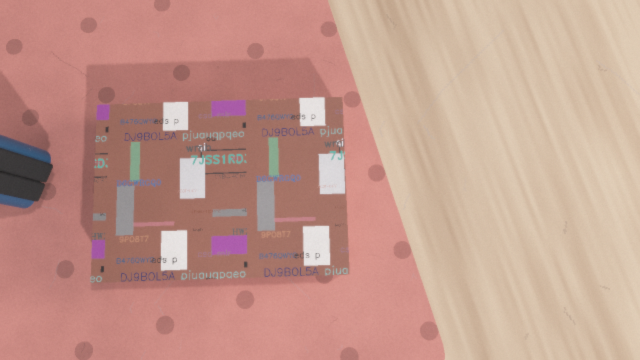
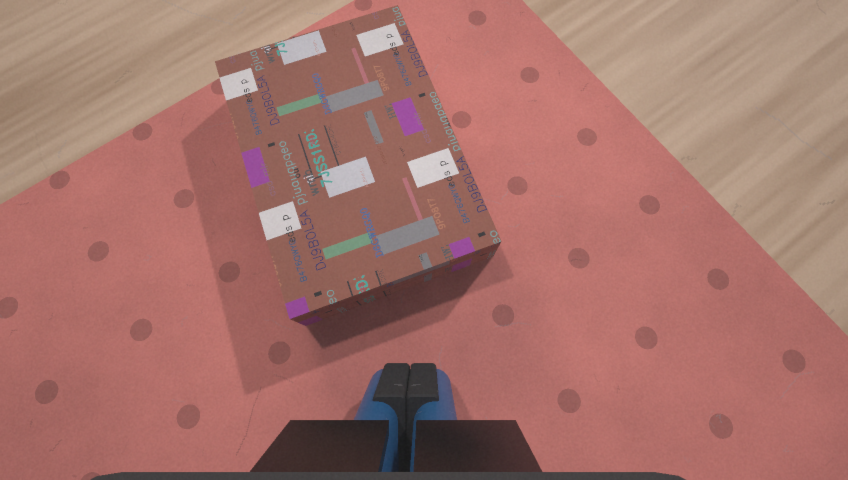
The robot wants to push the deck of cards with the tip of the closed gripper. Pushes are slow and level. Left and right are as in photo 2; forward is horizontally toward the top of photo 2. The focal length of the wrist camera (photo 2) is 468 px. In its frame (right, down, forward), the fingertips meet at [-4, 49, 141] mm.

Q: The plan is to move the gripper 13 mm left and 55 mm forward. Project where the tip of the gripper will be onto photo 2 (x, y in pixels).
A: [371, 231]

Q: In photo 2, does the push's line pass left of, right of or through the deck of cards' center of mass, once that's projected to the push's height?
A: Through it

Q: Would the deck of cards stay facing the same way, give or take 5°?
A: Yes
